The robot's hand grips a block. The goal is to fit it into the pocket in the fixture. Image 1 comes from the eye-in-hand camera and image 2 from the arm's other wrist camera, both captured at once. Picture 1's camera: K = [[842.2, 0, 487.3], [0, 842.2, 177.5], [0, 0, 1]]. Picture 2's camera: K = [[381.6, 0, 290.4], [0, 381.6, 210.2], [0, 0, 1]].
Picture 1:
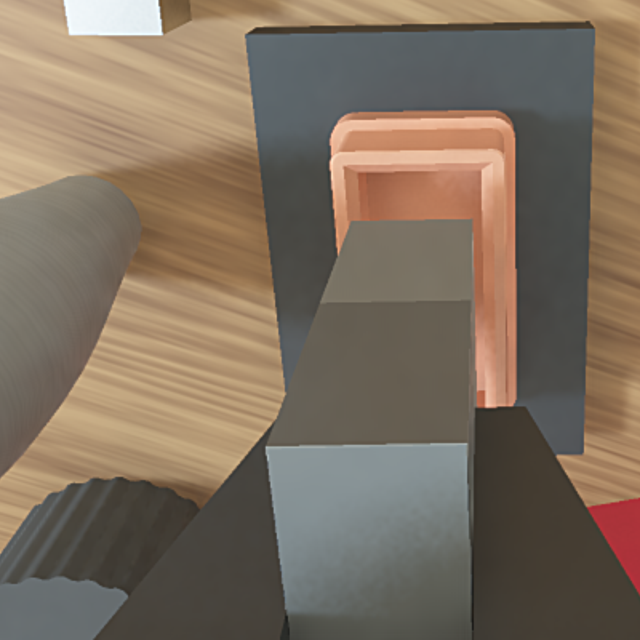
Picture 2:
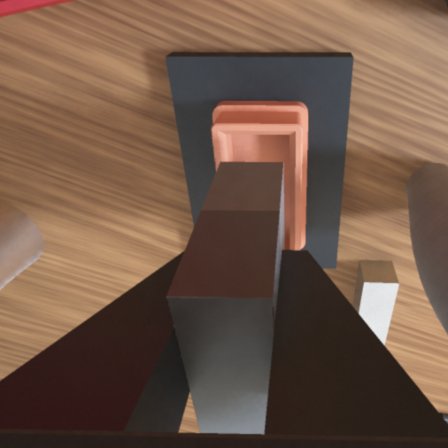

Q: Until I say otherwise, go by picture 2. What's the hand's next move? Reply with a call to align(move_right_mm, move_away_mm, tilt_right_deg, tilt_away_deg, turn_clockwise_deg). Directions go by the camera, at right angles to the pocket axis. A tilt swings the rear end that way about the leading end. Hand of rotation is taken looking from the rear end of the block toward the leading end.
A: align(0.0, 0.1, 0, 0, 0)
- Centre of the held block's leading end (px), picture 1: [418, 357]
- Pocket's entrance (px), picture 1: [424, 308]
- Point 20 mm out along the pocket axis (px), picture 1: [417, 370]
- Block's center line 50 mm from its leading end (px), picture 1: [385, 614]
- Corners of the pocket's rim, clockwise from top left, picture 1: [355, 176], [481, 173], [486, 426], [374, 428]
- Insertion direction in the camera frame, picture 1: [-0.01, -0.34, 0.94]
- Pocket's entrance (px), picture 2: [260, 203]
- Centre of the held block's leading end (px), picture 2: [256, 228]
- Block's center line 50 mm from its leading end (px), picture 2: [234, 364]
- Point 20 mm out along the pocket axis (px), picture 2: [254, 236]
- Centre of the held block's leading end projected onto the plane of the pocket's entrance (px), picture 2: [260, 202]
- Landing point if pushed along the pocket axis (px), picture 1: [424, 309]
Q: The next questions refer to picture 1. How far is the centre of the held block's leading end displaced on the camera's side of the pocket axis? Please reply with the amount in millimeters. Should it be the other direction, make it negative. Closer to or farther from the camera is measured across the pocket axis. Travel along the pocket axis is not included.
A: 0
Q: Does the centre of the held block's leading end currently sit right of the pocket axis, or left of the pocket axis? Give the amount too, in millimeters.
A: 0 mm
